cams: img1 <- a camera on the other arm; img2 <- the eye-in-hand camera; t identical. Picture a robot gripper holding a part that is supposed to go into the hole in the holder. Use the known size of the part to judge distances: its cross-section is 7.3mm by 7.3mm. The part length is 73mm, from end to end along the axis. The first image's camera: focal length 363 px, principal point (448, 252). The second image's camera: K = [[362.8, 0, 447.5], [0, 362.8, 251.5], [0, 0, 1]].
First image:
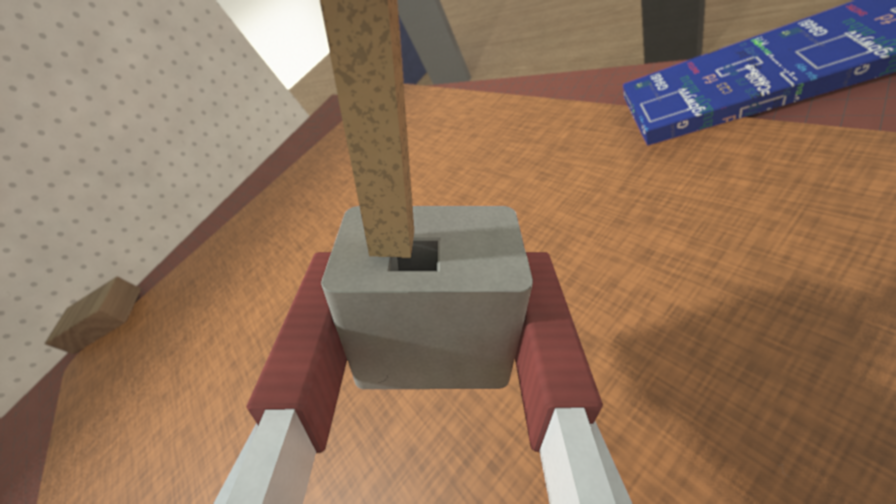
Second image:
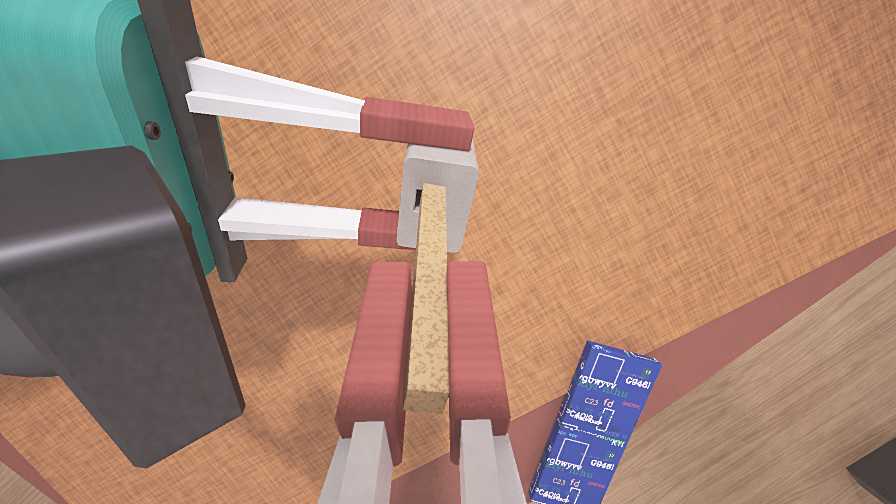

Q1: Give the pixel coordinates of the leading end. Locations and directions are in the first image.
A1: (392, 243)
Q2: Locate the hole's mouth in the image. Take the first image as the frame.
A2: (415, 253)
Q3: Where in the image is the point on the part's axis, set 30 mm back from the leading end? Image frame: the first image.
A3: (369, 65)
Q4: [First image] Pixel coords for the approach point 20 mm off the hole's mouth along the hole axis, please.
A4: (407, 152)
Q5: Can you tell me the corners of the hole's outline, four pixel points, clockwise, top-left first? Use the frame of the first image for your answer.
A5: (394, 239), (438, 239), (437, 269), (389, 269)
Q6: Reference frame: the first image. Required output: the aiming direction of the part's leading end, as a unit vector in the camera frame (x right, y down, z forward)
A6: [0.00, 0.74, 0.67]
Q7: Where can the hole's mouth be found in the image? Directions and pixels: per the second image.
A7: (427, 202)
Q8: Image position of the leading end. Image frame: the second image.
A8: (432, 194)
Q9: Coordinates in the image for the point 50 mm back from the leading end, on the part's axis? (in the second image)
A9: (428, 304)
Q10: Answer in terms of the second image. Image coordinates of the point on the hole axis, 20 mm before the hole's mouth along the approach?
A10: (425, 236)
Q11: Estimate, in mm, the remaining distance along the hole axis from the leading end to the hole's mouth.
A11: 1.4 mm
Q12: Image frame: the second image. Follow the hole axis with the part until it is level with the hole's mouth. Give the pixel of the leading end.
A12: (432, 192)
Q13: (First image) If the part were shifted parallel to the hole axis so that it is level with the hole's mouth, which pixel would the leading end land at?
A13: (393, 249)
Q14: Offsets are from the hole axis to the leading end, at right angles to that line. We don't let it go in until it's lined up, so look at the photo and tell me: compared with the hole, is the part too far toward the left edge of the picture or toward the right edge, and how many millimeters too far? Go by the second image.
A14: Toward the right edge, 1.6 mm
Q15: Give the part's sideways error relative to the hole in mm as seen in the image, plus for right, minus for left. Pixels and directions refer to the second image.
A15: +1.6 mm
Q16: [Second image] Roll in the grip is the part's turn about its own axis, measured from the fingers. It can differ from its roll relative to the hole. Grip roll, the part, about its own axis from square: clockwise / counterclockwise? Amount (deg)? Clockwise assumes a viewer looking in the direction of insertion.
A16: clockwise, 11°
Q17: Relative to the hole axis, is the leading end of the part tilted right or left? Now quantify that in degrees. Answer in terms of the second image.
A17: 0°
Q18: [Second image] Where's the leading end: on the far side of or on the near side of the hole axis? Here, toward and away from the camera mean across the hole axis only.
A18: near side
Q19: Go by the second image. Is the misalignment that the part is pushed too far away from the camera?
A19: No
